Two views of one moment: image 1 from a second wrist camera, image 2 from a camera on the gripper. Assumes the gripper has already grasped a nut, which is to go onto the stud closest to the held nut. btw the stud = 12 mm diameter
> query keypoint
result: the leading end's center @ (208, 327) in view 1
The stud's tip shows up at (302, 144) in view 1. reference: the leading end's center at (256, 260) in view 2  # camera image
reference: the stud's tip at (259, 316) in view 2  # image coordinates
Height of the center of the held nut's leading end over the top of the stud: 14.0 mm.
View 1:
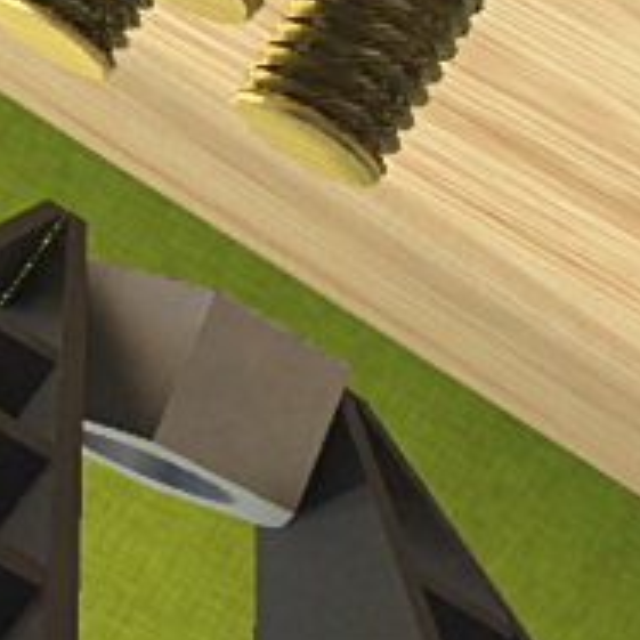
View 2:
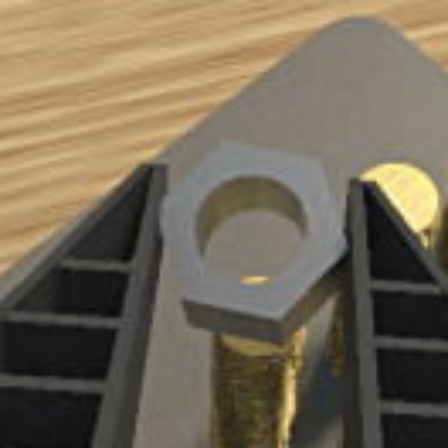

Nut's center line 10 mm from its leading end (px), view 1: (150, 463)
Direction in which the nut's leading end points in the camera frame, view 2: [0.04, 0.41, 0.91]
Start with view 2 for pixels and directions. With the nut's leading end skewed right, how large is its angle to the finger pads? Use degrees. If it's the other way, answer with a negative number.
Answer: 5.4
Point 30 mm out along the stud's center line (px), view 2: (271, 190)
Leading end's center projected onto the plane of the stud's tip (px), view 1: (312, 152)
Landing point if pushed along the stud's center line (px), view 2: (252, 314)
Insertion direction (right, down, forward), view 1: [0.51, -0.85, 0.09]
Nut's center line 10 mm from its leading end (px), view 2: (250, 228)
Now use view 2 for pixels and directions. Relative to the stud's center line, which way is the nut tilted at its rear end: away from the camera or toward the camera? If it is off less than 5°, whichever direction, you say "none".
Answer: Toward
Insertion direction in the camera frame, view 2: [-0.06, 0.54, 0.84]
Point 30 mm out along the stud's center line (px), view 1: (74, 526)
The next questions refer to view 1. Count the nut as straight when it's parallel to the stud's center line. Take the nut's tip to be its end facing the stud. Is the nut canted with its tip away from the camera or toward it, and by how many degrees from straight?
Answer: Tip away from the camera, 6.9°
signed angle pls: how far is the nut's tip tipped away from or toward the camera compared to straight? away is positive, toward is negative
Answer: +6.9°
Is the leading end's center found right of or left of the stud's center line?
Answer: Right
